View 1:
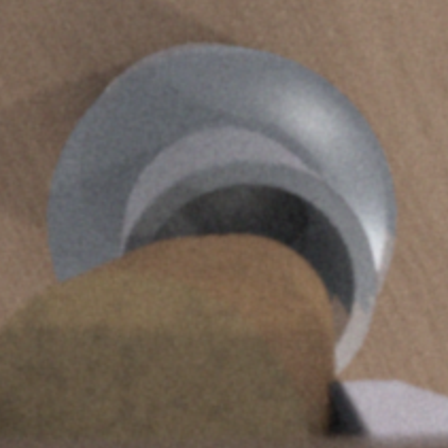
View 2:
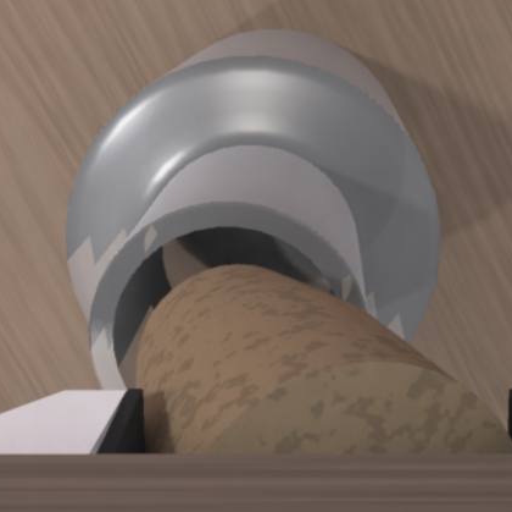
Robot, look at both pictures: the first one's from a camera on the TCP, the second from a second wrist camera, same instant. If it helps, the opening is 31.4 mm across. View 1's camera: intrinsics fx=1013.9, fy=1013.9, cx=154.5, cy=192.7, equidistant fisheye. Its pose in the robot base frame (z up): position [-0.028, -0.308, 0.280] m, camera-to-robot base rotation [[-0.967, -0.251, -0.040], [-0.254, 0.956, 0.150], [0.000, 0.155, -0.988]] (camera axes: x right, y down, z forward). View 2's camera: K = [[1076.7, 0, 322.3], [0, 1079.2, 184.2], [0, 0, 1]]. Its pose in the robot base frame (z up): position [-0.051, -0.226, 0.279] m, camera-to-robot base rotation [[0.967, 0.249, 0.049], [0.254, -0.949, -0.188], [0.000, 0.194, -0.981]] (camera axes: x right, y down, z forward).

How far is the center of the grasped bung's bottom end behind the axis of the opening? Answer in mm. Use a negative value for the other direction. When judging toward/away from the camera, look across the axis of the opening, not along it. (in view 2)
-1.8
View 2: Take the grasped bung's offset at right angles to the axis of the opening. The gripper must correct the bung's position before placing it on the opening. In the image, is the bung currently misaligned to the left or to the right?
To the right
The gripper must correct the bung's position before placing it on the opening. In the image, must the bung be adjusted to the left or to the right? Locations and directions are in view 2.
To the left
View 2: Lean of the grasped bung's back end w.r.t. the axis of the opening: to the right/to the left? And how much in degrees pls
Right, 17 degrees
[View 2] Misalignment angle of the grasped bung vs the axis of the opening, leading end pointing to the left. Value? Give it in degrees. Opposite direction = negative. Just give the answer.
17
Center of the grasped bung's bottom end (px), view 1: [244, 322]
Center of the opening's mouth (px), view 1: [247, 291]
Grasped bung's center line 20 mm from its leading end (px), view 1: [206, 365]
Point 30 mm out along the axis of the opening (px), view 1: [271, 357]
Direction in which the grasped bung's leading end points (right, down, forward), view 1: [0.30, -0.13, 0.94]
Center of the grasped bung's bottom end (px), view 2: [232, 356]
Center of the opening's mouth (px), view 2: [228, 339]
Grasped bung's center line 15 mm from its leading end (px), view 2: [262, 403]
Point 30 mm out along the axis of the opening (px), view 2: [205, 433]
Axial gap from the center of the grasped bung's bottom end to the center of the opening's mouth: 10.4 mm
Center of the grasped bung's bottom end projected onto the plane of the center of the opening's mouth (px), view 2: [238, 329]
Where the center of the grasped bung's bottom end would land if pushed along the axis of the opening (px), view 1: [238, 302]
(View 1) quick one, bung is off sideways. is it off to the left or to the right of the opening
to the left
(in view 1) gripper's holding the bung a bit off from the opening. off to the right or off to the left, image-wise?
to the left
